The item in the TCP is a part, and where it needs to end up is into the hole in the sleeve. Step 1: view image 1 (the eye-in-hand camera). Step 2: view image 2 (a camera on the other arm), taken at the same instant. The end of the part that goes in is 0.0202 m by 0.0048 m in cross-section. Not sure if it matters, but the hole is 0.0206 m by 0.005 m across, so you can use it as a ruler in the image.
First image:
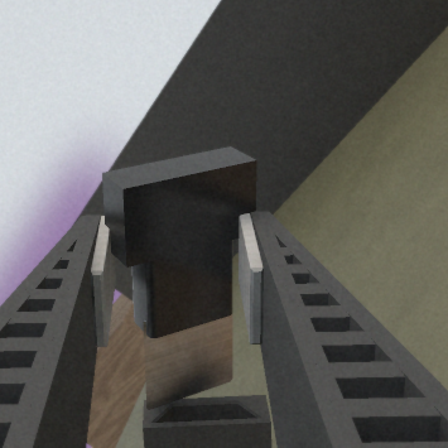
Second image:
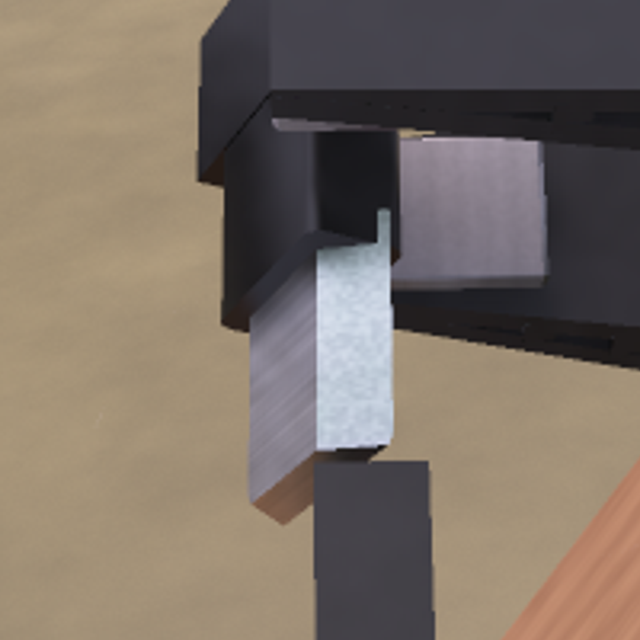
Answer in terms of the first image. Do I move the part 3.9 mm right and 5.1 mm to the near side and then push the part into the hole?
Not yet. Tilt the part's rear end 2.0° left, pivoting on its tip. Turn it 27.6° clockwise, as seen from its rear end. Then make that move, and guide it straight in.

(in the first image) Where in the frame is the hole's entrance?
[205, 411]

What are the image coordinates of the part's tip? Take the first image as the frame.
[185, 389]

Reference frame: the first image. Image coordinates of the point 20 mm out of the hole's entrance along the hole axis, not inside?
[200, 323]

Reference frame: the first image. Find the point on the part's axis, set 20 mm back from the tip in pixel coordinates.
[183, 304]

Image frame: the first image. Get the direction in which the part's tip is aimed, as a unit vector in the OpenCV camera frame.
[0.03, 0.95, 0.31]

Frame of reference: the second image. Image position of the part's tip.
[308, 482]

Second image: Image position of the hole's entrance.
[372, 516]

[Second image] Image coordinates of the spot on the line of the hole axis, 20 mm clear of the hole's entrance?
[367, 294]

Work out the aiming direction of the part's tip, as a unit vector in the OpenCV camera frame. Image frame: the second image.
[0.00, 0.93, -0.38]

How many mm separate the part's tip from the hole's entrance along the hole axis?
1.6 mm

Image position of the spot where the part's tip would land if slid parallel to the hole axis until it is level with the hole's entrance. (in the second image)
[308, 502]

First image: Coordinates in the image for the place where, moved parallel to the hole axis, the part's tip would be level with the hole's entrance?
[185, 396]
